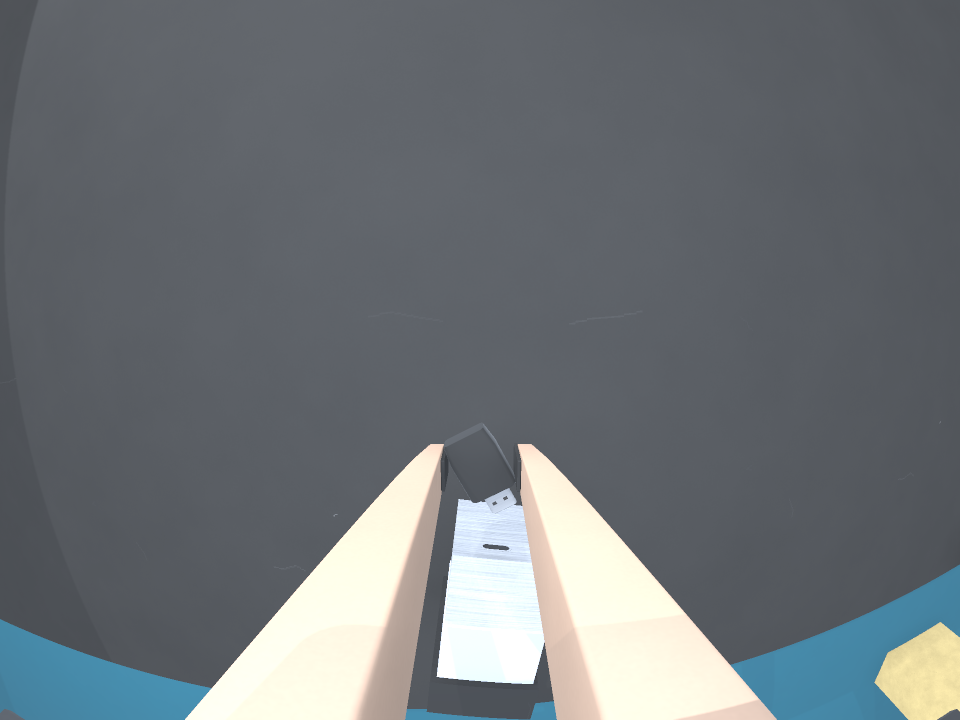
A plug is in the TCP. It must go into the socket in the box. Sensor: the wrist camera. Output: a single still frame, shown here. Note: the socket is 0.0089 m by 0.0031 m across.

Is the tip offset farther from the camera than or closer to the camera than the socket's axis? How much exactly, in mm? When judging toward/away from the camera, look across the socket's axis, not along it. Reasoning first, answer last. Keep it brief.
Tip at (504, 507), socket at (496, 547)
Gap along the axis ≈ 17.9 mm
Pushed straight in, it lands at (496, 556)
Its miss has a component of 9.4 px closer to the camera
Scale that way ≈ 1.52 px/mm
Offset = 9.4 / 1.52 = 6.2 mm
So: 6.2 mm closer
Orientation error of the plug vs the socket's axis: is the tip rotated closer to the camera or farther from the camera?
farther
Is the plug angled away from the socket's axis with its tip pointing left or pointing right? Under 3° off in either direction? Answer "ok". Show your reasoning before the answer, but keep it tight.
Tip at (504, 507)
20 mm back along its center line: (473, 453)
If it were straight, that would be at (514, 446)
The difference has a component of 38.7 px left
At about 3.42 px/mm, that's 38.7 / 3.42 = 11.3 mm
Its back end leans asin(11.3 / 20) = 34° that way, so its tip points right
So: right
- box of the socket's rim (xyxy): [482, 544, 509, 550]
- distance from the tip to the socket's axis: 6.2 mm
